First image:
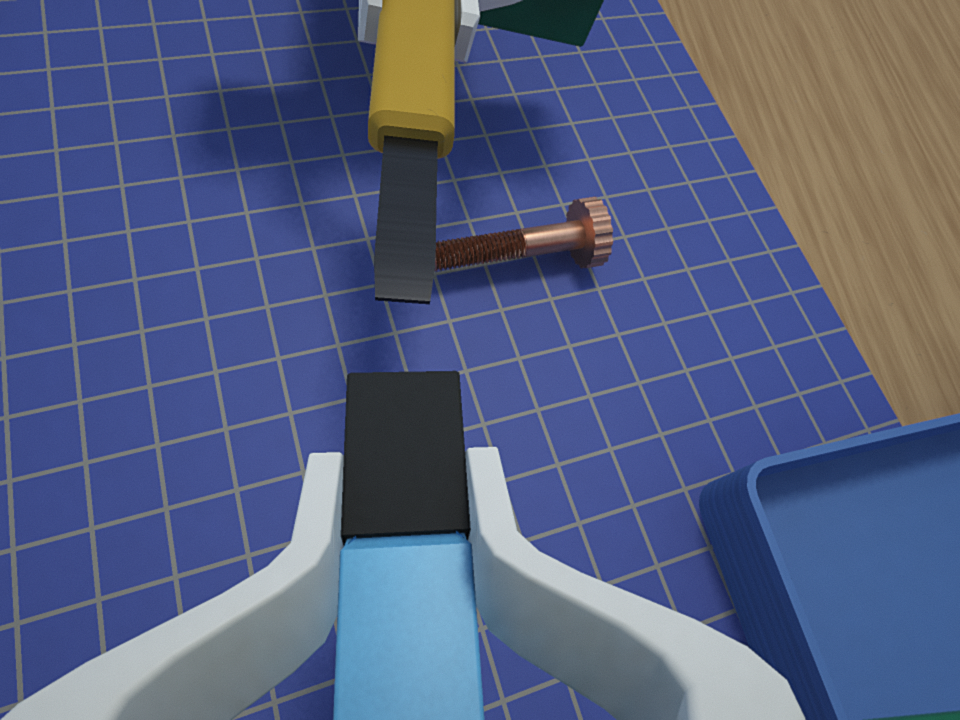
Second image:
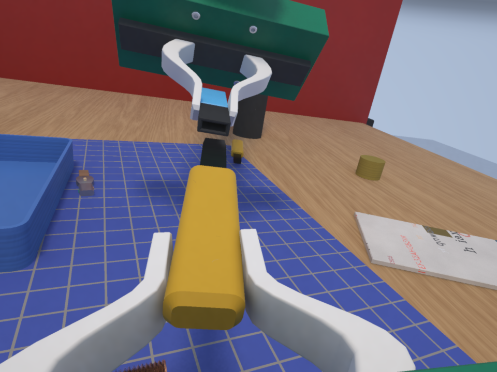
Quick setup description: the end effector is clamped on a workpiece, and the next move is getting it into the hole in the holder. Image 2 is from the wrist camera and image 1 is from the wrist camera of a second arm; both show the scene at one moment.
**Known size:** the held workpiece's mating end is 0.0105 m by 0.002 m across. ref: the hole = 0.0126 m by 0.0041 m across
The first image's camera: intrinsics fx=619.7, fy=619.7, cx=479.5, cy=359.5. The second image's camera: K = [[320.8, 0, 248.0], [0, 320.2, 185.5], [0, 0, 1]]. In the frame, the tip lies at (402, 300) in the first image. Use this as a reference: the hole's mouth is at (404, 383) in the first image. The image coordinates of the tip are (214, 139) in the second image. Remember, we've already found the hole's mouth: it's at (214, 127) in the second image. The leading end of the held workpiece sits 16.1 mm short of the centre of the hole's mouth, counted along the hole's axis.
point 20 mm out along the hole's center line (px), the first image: (402, 282)

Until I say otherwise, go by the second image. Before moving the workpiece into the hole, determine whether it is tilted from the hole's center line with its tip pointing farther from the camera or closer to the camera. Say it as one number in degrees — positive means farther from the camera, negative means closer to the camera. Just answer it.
3

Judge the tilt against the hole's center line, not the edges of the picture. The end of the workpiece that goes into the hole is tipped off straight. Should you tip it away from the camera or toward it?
toward
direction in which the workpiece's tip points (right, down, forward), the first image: [0.02, 0.87, -0.50]

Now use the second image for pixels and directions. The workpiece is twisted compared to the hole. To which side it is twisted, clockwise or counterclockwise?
Counterclockwise

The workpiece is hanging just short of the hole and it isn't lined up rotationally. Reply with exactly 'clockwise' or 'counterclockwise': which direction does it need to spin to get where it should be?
clockwise
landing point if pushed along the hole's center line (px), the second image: (214, 127)
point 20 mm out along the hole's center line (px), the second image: (215, 143)
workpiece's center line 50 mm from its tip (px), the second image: (211, 192)
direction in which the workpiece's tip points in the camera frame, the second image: [-0.07, -0.49, 0.87]

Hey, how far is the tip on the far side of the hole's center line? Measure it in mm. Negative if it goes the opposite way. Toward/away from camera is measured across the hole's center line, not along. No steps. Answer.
0.0
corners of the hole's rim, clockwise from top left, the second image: (202, 121), (226, 125), (225, 132), (201, 128)
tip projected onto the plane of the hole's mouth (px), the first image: (404, 383)

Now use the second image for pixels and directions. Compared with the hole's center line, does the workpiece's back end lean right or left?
left

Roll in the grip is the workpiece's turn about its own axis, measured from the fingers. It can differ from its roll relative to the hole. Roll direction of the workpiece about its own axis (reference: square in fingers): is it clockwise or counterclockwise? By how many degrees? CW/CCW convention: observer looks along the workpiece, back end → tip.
clockwise, 6°
